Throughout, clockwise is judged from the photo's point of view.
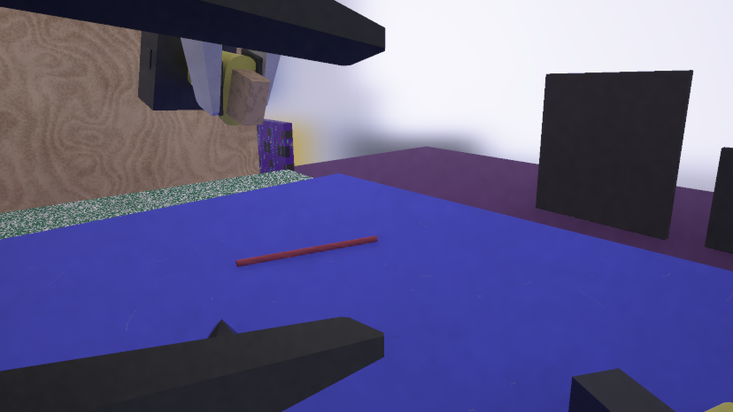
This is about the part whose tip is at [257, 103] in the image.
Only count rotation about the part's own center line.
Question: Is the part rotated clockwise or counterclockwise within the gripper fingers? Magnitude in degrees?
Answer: 8° clockwise
